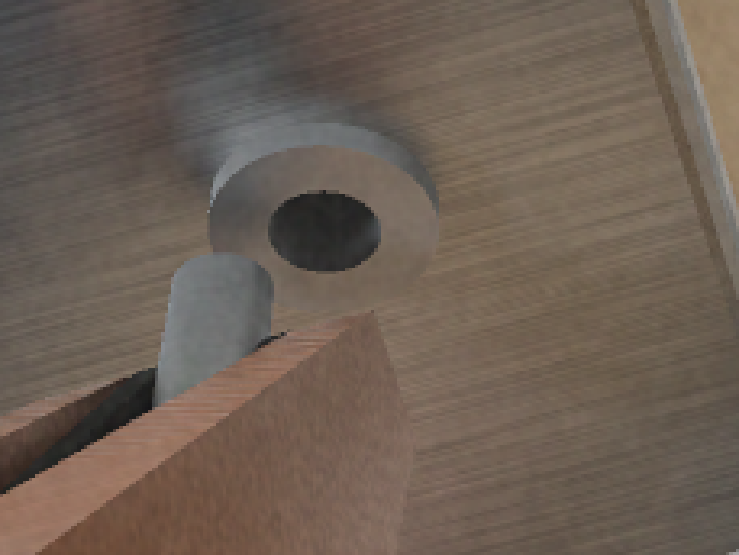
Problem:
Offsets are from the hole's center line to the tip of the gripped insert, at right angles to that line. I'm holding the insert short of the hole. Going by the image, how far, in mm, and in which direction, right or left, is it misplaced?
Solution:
6.4 mm, left
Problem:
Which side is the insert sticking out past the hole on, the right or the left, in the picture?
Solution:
left
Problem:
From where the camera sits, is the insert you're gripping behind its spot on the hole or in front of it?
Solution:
Behind
